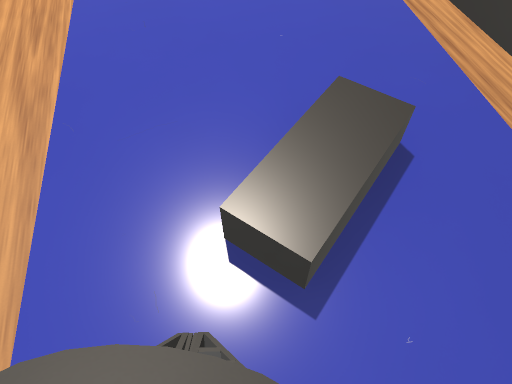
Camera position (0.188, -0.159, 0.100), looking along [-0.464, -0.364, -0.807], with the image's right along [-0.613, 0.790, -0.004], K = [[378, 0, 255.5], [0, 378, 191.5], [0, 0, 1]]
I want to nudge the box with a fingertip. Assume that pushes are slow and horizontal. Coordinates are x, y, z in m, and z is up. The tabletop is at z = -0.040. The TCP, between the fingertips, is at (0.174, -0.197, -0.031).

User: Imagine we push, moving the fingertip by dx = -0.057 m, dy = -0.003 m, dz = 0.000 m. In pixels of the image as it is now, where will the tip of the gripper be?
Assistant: (285, 222)

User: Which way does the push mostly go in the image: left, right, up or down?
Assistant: up

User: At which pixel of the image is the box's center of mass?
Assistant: (323, 169)

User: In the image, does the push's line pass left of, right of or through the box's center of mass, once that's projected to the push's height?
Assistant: Through it

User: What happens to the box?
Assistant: It slides along with almost no turn.
